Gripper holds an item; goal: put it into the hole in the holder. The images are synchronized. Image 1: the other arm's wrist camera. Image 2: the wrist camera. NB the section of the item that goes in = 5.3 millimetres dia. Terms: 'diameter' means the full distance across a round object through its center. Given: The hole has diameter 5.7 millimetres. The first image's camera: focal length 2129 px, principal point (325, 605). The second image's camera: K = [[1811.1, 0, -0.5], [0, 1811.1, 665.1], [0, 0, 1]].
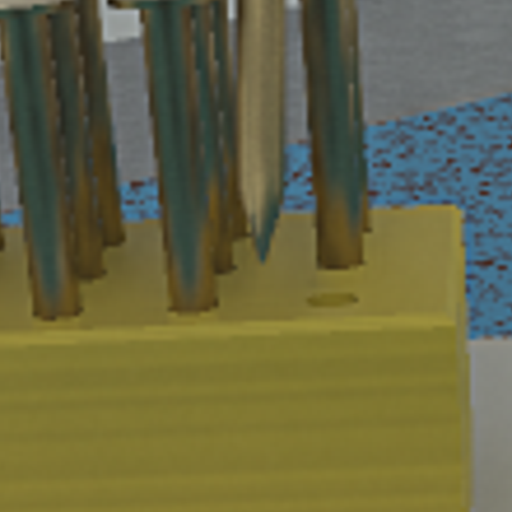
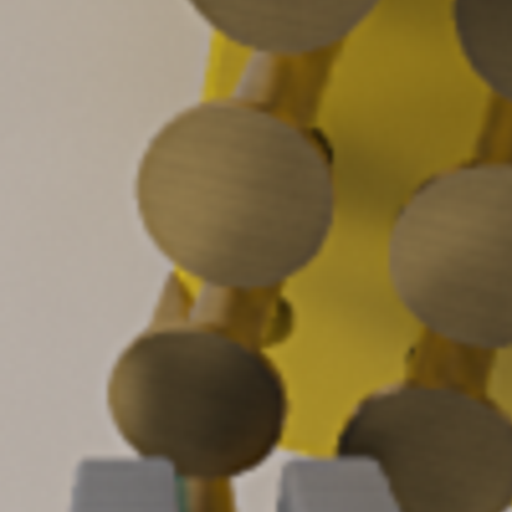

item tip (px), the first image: (262, 262)
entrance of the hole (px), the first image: (331, 299)
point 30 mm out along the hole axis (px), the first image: (312, 18)
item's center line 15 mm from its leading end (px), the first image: (261, 117)
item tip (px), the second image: (172, 274)
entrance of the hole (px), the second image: (261, 318)
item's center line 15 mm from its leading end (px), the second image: (185, 398)
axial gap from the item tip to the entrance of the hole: 6.4 mm
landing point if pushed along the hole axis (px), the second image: (191, 233)
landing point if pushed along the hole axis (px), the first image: (267, 321)

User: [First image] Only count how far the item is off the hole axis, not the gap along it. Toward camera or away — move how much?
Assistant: 6.3 mm away from the camera.

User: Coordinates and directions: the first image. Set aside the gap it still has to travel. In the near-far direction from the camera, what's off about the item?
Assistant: It's too near the camera.

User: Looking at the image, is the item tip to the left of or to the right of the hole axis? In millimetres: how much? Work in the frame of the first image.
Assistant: 7.1 mm left

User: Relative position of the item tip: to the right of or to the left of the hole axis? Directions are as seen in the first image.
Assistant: left

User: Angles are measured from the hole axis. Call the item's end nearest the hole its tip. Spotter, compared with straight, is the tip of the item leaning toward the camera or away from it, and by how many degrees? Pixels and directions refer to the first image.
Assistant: Toward the camera, 18°

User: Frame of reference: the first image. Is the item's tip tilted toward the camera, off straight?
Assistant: Yes.

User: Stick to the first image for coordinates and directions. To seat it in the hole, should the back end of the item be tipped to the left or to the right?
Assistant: left

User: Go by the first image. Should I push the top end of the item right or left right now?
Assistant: Left
